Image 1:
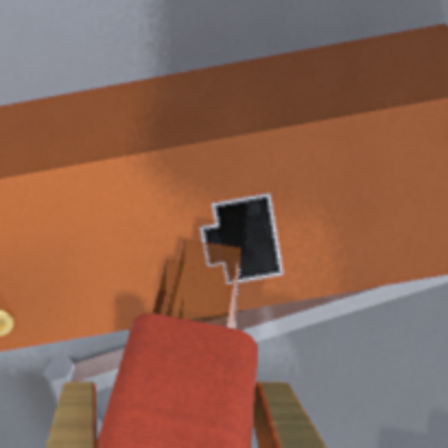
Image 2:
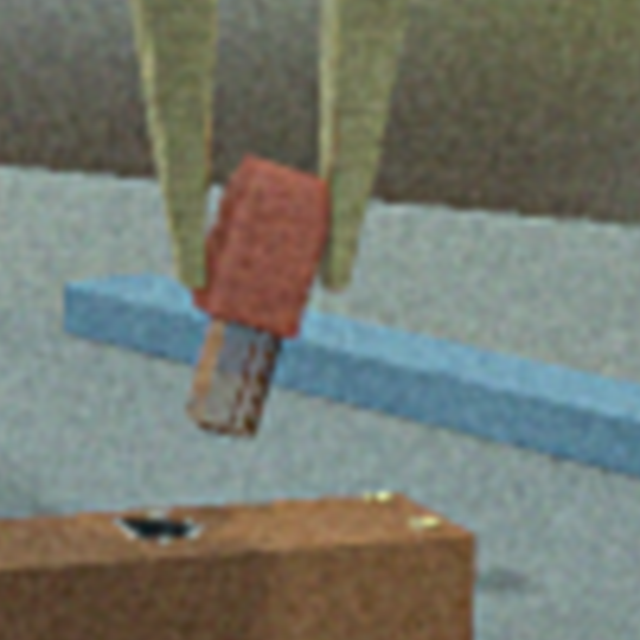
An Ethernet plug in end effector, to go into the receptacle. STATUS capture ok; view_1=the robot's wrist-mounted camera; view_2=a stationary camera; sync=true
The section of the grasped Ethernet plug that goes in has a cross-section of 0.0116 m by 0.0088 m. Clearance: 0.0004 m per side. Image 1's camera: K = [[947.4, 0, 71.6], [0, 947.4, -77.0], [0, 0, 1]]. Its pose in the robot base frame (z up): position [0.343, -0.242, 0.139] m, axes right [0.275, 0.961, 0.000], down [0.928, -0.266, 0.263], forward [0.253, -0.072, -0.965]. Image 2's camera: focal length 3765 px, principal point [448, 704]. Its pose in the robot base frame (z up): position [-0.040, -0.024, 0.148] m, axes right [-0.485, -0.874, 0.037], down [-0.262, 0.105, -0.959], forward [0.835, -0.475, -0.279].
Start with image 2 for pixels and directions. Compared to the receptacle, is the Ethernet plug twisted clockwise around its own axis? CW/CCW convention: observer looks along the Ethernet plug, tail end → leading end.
yes
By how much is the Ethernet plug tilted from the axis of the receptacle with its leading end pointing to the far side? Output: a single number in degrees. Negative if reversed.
-6
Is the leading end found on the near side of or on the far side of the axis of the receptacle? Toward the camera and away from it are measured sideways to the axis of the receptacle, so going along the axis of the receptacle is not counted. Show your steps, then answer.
Image 2: leading end at [213, 427], receptacle at [153, 528]
Image 1: leading end at [210, 282], receptacle at [247, 239]
Let g be the gap along the axis, d the offset away from image 2's camera, and s the offset to the right in image 2
s ≈ 8.0 mm
In image 2 it looks 14.0 mm out along the axis: 0.97 g + 0.24 d = 14.0
In image 1 it looks 3.7 mm out along the axis: 0.57 g + 0.73 d - 0.37 s = 3.7
Solving: g = 15.1 mm, d = -2.7 mm
Answer: near side
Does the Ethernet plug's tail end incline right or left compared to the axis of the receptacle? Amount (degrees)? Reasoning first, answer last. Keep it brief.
Leading end at [213, 427]
30 mm back along its center line: [272, 217]
If it were straight, that would be at [217, 210]
The difference has a component of 55.6 px right
At about 7.37 px/mm, that's 55.6 / 7.37 = 7.5 mm
Its tail end leans asin(7.5 / 30) = 14° that way, so its leading end points left
Answer: 14 degrees right
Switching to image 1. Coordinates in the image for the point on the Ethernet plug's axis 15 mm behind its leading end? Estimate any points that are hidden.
[192, 372]
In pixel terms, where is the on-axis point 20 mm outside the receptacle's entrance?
[278, 337]
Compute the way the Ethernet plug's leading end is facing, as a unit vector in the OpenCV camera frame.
[0.26, -0.31, 0.91]
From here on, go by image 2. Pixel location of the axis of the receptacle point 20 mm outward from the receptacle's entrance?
[156, 387]
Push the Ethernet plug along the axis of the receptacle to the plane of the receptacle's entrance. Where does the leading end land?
[211, 534]
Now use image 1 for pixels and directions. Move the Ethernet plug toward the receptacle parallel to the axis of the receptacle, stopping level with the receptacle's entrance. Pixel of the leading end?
[195, 214]
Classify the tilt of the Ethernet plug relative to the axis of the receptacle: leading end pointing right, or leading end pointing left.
right
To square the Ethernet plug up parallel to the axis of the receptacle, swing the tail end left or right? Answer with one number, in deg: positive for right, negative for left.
+16
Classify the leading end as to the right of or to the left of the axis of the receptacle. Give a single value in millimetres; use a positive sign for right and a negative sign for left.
-6.1
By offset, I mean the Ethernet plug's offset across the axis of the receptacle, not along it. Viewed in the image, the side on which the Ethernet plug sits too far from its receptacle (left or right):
Left
